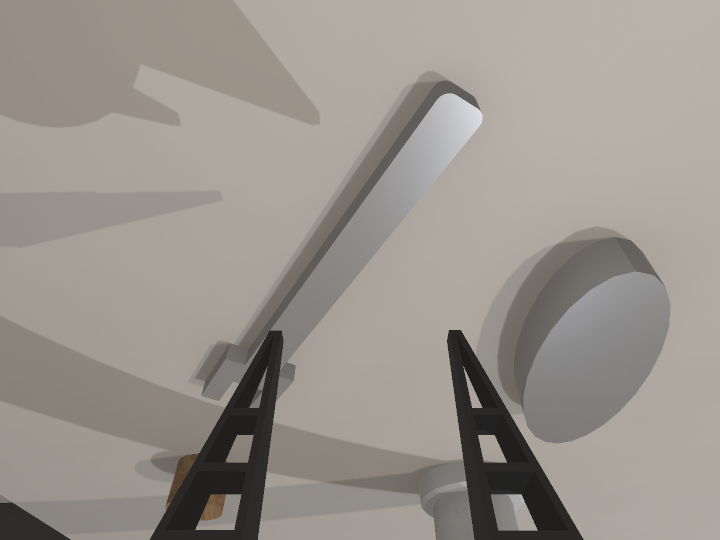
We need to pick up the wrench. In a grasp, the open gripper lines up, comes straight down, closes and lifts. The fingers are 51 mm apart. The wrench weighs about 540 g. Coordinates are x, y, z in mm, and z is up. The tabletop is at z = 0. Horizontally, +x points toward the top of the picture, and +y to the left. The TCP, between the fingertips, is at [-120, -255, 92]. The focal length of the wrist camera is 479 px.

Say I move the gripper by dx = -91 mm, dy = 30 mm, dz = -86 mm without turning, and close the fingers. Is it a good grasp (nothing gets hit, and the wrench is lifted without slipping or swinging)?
No

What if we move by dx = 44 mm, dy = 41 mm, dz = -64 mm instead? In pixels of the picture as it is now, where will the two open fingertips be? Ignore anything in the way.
[172, 109] and [320, 108]

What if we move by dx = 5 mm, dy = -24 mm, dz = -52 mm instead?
[360, 220] and [494, 219]

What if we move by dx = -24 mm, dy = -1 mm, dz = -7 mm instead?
[294, 363] and [438, 362]

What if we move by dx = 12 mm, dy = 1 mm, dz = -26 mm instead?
[284, 250] and [438, 249]

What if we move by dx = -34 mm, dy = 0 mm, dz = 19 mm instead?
[286, 447] and [442, 447]

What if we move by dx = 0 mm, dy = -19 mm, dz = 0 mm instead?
[343, 336] and [509, 335]

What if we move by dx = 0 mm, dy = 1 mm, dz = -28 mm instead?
[288, 273] and [433, 273]

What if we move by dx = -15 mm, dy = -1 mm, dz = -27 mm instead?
[297, 305] and [434, 304]
